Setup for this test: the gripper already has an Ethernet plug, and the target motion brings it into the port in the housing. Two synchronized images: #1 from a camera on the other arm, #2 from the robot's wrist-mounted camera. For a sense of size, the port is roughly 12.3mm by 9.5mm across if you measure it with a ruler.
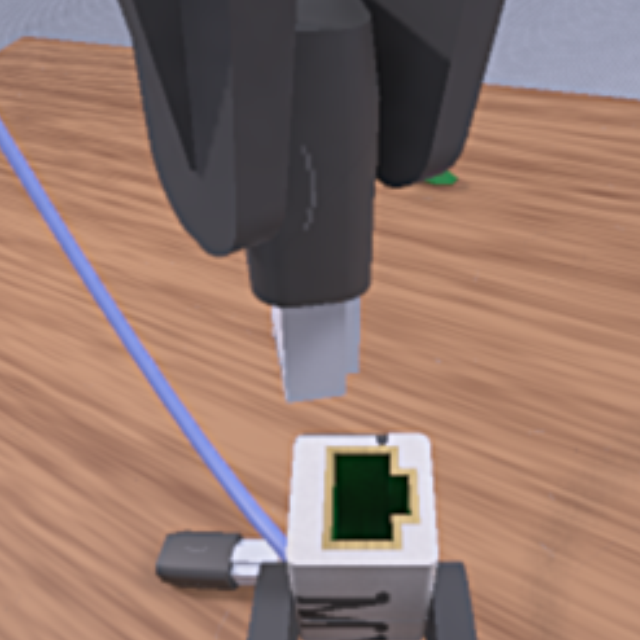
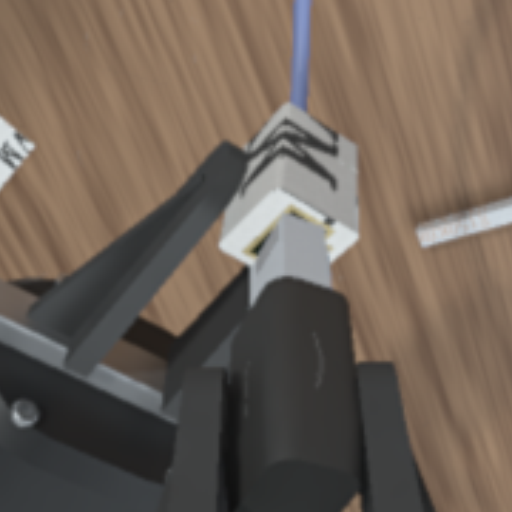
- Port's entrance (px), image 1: x=362, y=495
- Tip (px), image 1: x=308, y=365
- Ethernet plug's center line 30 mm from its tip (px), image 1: x=299, y=121
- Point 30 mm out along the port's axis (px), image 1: x=362, y=321
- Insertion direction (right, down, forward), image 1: [0.00, 0.68, 0.74]
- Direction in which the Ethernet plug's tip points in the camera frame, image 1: [-0.02, 0.75, 0.66]
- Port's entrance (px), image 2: x=287, y=241
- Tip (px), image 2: x=287, y=246
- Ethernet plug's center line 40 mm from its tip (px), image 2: x=293, y=503
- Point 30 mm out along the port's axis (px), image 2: x=274, y=396
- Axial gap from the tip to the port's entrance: 12.7 mm
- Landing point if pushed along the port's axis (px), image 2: x=292, y=189
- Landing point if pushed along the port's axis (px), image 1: x=313, y=429
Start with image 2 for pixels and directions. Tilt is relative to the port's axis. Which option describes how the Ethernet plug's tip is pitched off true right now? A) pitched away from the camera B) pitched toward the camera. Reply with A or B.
A
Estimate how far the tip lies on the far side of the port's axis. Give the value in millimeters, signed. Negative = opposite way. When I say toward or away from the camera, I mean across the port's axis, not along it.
-11.6
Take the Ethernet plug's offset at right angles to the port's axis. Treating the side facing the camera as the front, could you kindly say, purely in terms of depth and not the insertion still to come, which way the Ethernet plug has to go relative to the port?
Toward the back
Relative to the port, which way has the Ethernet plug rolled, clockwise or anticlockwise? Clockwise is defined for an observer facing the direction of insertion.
Anticlockwise
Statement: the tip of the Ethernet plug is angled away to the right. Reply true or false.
false
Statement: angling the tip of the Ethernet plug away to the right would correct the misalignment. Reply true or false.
true
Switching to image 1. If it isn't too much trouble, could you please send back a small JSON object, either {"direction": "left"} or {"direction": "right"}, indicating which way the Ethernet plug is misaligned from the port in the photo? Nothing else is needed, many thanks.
{"direction": "left"}
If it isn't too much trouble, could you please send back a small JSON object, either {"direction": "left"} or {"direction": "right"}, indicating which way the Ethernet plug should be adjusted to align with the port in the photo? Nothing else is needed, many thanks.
{"direction": "right"}
